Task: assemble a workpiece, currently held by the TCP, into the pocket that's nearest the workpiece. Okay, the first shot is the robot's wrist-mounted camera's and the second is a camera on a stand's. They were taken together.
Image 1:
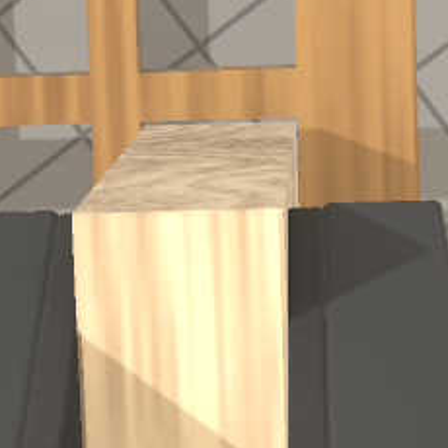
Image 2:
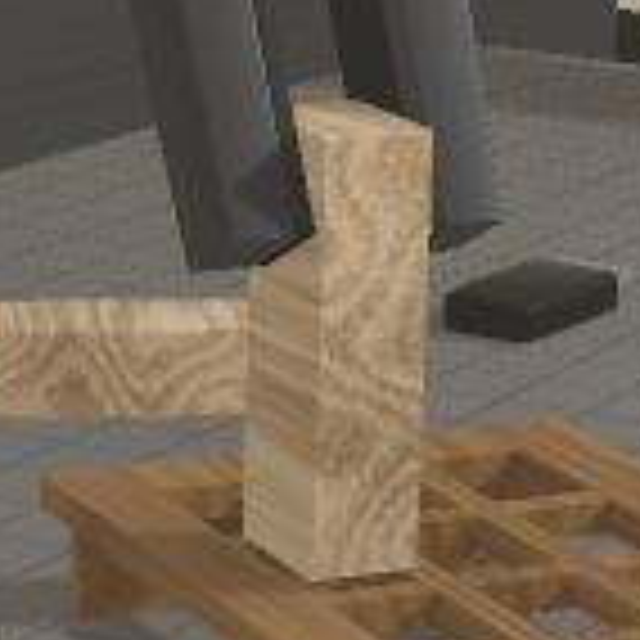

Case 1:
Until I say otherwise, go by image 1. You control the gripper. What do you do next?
It's lined up and straight, so push it straight in.
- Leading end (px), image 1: [224, 228]
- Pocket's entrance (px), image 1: [222, 228]
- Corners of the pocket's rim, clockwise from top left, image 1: [139, 121], [297, 117], [303, 333], [148, 336]
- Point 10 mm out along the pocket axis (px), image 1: [216, 246]
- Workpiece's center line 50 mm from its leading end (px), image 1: [186, 345]
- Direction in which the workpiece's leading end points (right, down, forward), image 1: [0.06, -0.15, 0.99]
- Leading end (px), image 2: [328, 554]
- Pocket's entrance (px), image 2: [329, 562]
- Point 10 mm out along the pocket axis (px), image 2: [331, 484]
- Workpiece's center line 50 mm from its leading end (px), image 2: [341, 151]
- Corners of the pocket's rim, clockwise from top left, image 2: [239, 545], [346, 532], [421, 580], [311, 594]
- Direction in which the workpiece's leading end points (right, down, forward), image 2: [-0.04, 0.97, 0.23]
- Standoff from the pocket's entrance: 1.2 mm
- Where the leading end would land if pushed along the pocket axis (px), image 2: [328, 563]
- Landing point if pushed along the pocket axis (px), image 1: [224, 226]
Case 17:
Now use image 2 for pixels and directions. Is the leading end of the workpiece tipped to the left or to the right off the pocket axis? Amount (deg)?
0 degrees
